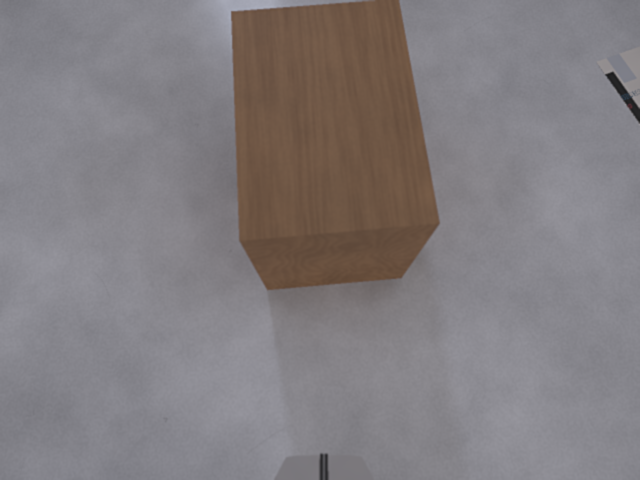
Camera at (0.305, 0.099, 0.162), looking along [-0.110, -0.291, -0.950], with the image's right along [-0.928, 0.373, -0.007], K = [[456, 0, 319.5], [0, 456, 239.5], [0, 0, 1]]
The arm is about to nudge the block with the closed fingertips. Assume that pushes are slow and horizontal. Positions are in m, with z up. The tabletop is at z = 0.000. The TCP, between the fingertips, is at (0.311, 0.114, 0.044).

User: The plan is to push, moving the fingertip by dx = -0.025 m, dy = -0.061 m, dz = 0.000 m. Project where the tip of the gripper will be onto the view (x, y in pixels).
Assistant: (326, 202)

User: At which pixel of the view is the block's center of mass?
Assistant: (325, 160)

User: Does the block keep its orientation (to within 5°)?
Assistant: Yes.
